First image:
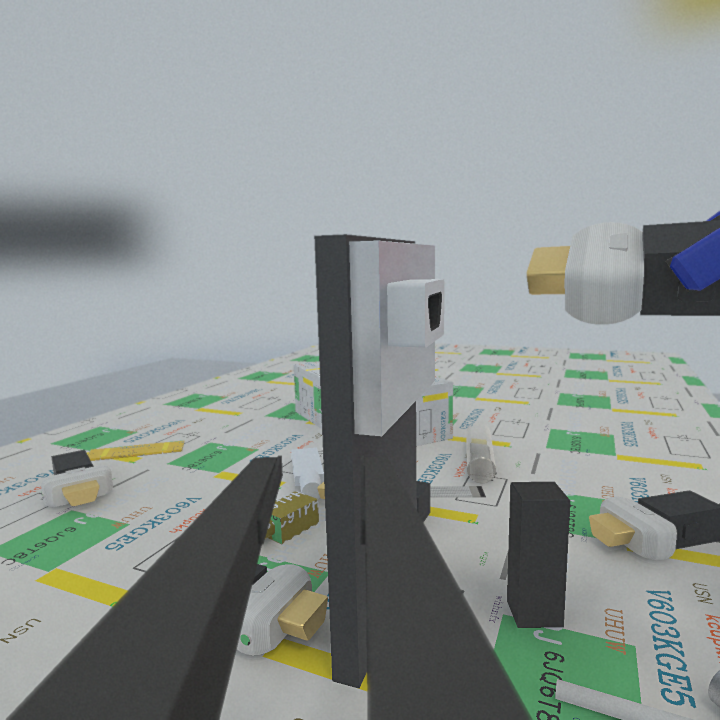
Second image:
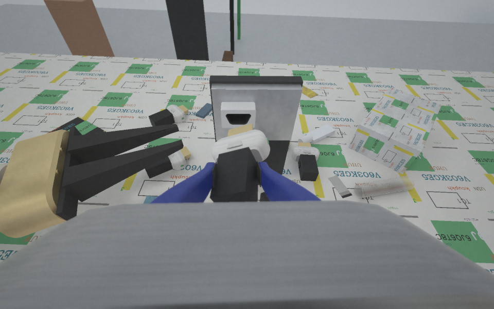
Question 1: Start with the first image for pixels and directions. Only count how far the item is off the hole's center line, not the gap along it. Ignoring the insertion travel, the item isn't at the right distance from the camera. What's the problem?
It's too far from the camera.

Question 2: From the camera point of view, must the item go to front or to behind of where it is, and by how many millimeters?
To front, 2.5 mm

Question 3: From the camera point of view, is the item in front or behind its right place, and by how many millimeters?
Behind, 2.5 mm

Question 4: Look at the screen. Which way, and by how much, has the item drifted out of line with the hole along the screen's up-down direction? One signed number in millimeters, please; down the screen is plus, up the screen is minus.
-14.9 mm

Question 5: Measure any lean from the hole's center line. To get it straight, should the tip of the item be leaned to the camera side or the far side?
Lean it 5.7° to the camera side.

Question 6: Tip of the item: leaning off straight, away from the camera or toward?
Away
